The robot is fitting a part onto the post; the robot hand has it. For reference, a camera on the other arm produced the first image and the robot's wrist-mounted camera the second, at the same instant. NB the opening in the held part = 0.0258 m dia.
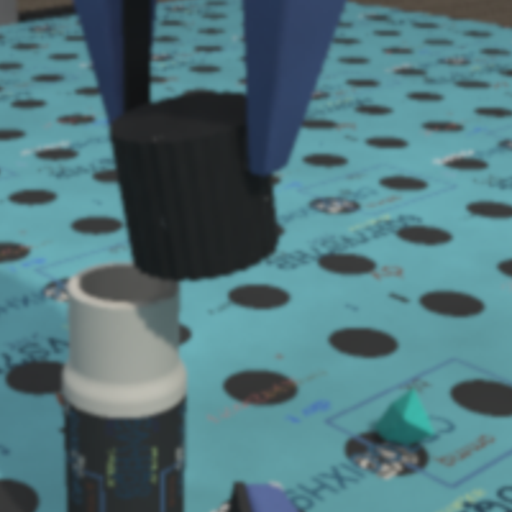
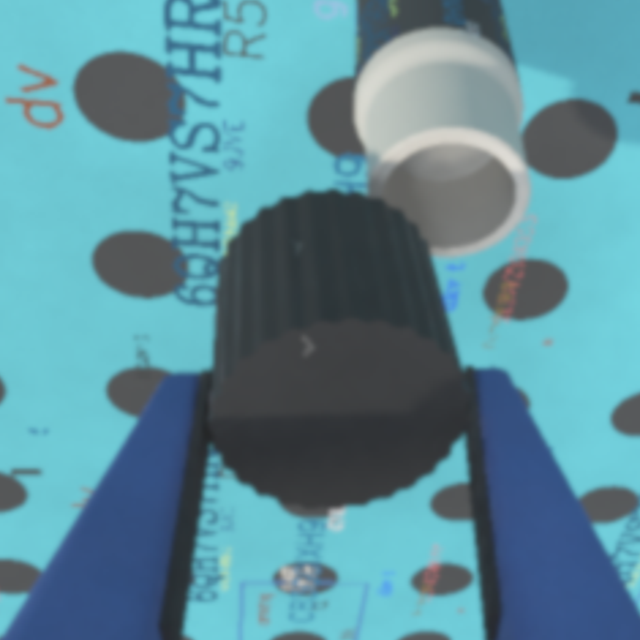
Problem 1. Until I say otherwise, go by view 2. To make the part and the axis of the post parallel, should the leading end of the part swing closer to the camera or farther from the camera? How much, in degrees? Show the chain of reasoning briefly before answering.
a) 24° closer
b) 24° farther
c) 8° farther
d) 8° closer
If it were straight, the part would be seen about 44° from end-on
It's seen about 36° from end-on
Its back end leans 44 - 36 = 8° closer to the camera, so its leading end points farther from the camera
So: d
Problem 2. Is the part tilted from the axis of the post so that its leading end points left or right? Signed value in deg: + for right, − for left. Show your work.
Leading end at (327, 280)
20 mm back along its center line: (337, 373)
If it were straight, that would be at (323, 389)
The difference has a component of 16.0 px right
At about 8.04 px/mm, that's 16.0 / 8.04 = 2.0 mm
Its back end leans asin(2.0 / 20) = 6° that way, so its leading end points left
So: -6
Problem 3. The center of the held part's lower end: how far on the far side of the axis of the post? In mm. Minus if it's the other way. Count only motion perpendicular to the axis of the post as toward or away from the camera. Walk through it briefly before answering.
View 2: leading end at (327, 280), post at (449, 198)
View 1: leading end at (205, 248), post at (123, 282)
Let g be the gap along the axis, d the offset away from view 2's camera, and s the offset to the right in view 2
s ≈ -18.0 mm
In view 2 it looks 9.8 mm out along the axis: 0.63 g + 0.77 d + 0.08 s = 9.8
In view 1 it looks 6.9 mm out along the axis: 0.92 g + 0.29 d + 0.27 s = 6.9
Solving: g = 11.0 mm, d = 5.6 mm
So: +5.6
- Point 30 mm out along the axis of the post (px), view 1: (122, 148)
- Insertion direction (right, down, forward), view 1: [0.01, 0.90, 0.44]
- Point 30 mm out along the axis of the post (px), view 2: (465, 347)
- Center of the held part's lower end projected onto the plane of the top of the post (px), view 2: (329, 229)
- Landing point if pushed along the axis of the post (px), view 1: (203, 298)
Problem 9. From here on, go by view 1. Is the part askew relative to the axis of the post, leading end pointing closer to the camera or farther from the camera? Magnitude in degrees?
Farther, 2°
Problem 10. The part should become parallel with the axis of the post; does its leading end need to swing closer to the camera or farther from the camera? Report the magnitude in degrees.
Closer, 2°
